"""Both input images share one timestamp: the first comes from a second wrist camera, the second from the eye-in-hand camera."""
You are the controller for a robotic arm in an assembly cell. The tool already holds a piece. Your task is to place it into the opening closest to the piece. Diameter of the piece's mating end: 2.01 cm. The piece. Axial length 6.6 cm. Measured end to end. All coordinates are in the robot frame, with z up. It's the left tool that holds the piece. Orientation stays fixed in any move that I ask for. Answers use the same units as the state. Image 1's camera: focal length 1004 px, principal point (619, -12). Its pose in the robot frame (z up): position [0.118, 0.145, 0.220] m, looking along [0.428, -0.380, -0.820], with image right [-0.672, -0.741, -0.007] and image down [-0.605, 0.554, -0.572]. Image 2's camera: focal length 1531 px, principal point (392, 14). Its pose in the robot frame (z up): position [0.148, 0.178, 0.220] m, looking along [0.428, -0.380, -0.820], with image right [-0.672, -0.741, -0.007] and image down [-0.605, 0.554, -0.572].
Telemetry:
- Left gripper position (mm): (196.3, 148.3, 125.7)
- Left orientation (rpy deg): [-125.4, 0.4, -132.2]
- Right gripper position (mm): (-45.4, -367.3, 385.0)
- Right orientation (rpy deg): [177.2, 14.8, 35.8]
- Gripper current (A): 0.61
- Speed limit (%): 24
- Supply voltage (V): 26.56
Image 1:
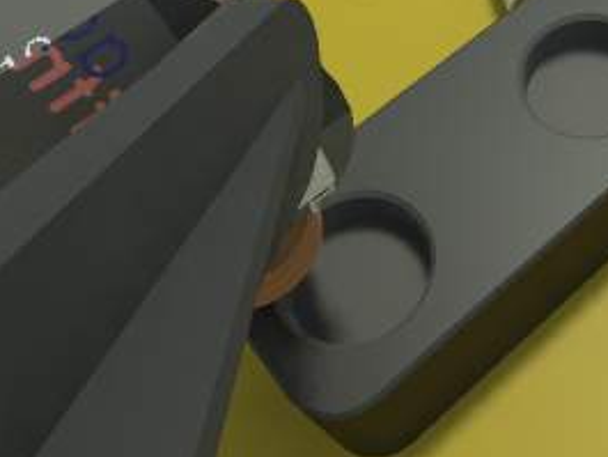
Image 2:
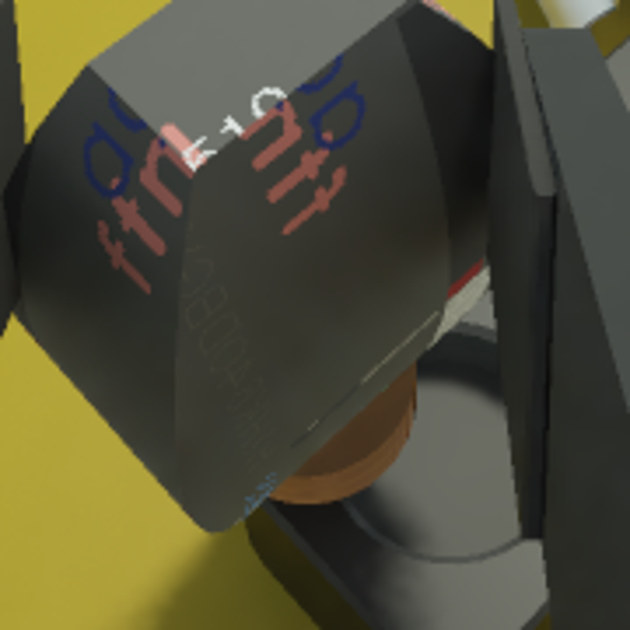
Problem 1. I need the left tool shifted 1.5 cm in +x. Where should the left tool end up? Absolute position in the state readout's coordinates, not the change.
(211.3, 148.3, 125.7)
